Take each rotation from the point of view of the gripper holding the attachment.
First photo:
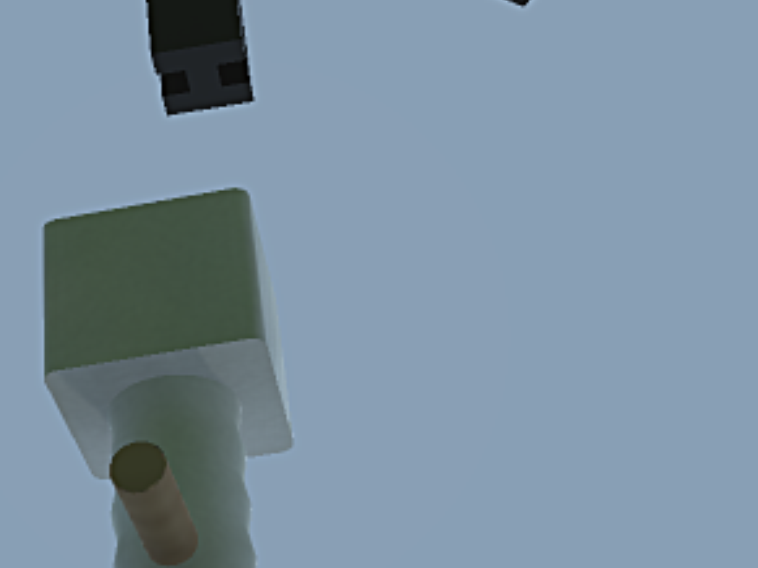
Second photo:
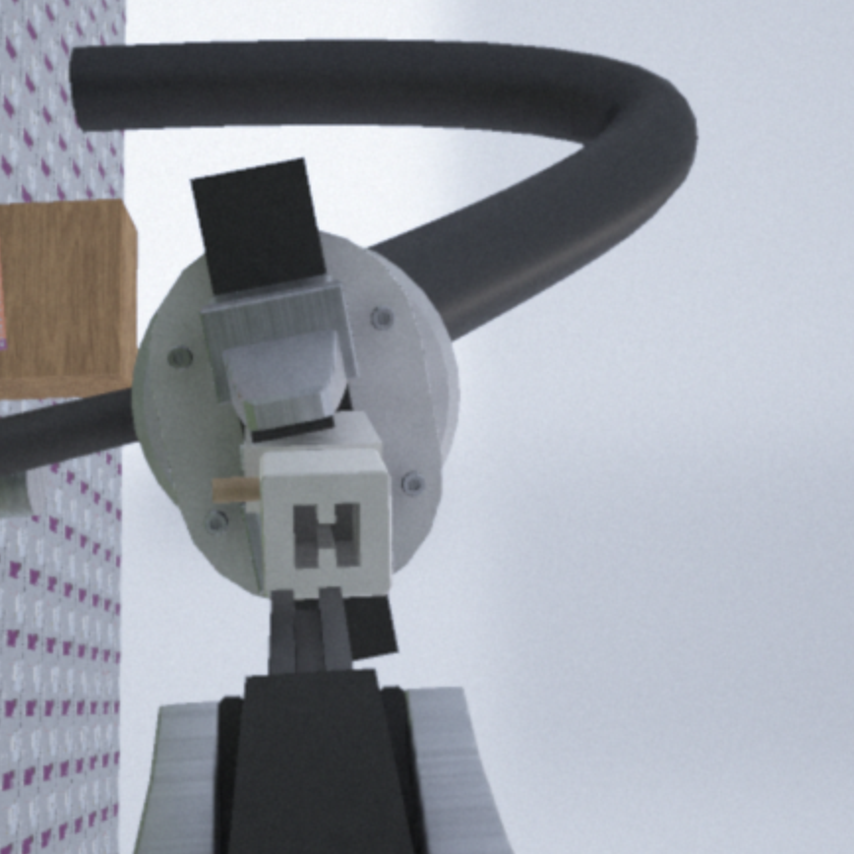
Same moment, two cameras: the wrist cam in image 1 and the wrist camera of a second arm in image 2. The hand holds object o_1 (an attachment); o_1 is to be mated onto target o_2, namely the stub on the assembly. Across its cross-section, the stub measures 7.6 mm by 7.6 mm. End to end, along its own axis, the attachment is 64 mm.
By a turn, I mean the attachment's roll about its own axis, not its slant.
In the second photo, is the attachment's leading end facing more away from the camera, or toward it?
Toward
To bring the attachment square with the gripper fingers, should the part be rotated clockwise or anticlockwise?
Clockwise
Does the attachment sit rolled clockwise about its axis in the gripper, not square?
No
